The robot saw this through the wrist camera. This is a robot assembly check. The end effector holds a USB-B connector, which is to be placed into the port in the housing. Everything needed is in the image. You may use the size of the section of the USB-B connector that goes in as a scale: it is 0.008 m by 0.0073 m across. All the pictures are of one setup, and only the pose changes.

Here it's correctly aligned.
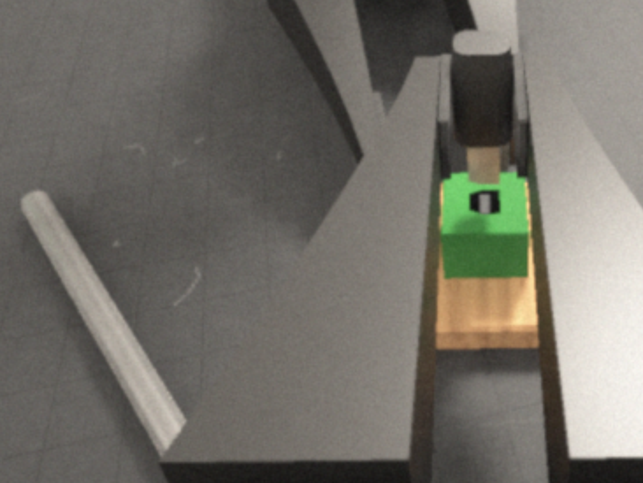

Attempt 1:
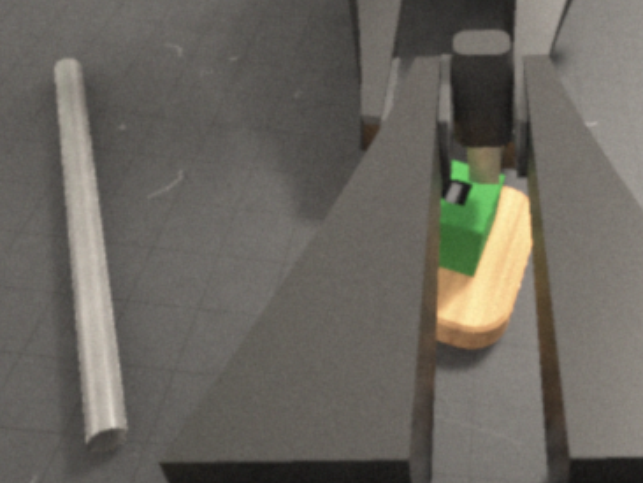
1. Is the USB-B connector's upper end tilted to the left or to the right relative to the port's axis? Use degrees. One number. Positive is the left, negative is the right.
9
